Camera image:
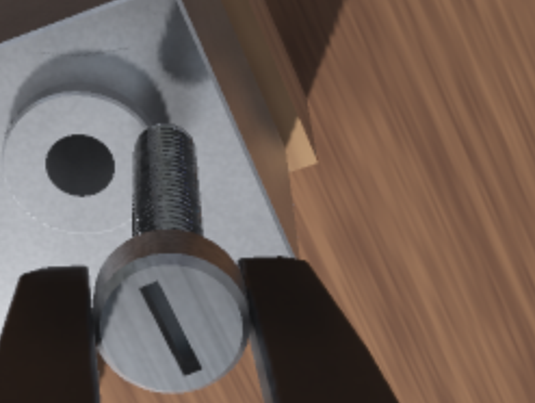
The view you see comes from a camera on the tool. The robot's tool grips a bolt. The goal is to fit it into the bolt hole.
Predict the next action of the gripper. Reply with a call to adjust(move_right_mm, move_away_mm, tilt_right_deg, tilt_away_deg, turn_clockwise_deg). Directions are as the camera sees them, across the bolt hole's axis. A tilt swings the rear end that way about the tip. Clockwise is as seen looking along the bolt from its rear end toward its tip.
adjust(-10.4, 5.0, -2, 4, 0)
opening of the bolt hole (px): (80, 165)
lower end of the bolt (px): (164, 151)
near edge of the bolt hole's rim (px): (83, 134)
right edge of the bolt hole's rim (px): (114, 170)
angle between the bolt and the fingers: 13 degrees
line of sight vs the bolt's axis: 25 degrees
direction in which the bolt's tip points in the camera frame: [0.07, -0.26, 0.96]
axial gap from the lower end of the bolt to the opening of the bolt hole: 2.5 mm
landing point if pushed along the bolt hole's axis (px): (165, 141)
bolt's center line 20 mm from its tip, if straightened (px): (160, 237)
